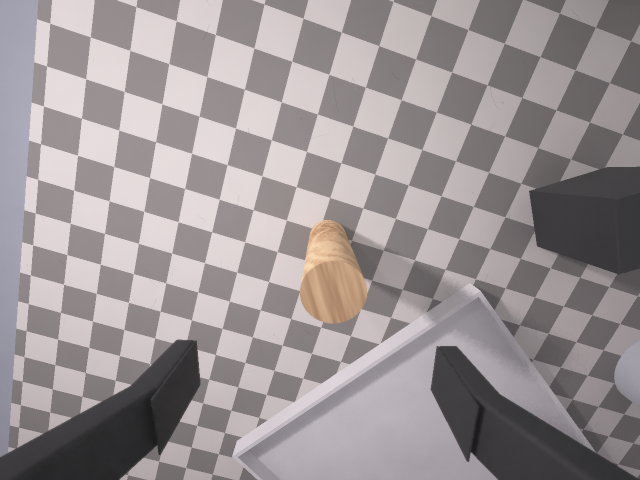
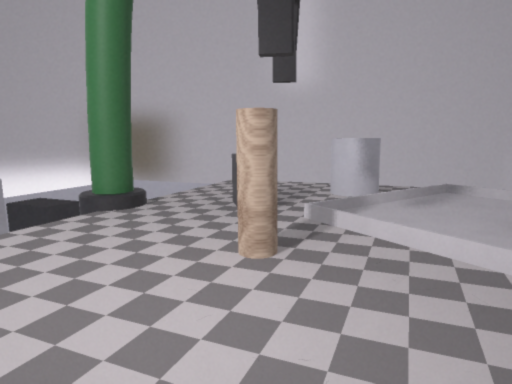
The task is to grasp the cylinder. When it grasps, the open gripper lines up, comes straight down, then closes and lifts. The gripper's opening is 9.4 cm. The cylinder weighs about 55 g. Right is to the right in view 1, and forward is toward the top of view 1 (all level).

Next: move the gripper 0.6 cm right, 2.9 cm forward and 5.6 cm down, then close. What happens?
It's held firmly, and lifts cleanly.

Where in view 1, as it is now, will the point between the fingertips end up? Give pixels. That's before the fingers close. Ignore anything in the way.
(327, 255)

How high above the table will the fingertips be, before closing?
8.5 cm
